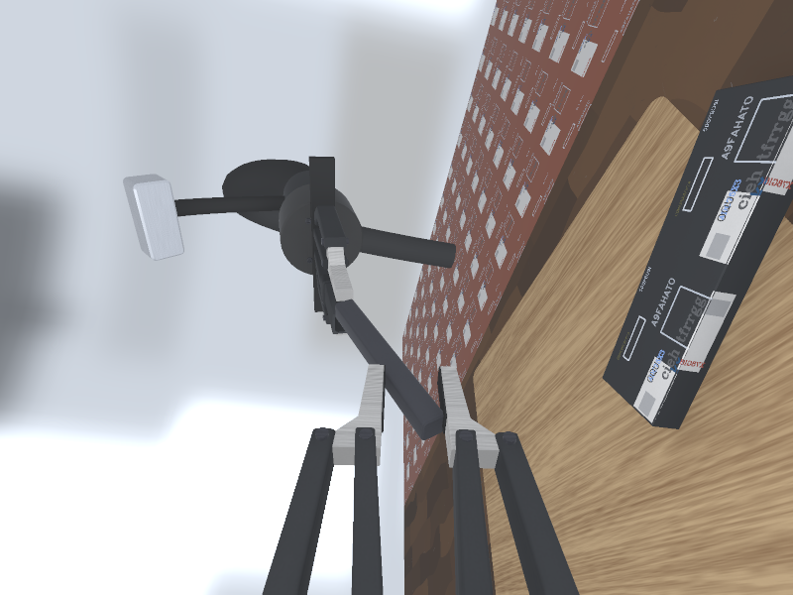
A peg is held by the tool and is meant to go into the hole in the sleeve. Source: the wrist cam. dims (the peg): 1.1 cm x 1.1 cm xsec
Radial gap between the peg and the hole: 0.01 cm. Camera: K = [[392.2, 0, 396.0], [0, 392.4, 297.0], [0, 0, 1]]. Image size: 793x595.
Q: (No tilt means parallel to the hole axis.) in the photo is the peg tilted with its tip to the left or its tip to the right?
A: left
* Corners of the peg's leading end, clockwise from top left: (335, 303), (352, 298), (352, 313), (336, 317)
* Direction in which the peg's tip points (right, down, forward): [-0.49, -0.50, 0.71]
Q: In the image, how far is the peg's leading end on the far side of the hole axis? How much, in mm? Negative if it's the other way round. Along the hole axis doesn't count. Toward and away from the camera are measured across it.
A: -11.2
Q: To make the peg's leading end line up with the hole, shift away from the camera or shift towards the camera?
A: Away
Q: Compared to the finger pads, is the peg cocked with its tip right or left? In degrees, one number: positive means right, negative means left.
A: -30
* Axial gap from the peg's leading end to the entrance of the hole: 1.8 mm
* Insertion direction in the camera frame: [-0.27, -0.52, 0.81]
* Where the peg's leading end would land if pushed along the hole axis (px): (343, 306)
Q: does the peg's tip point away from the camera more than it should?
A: no
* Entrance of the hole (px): (344, 323)
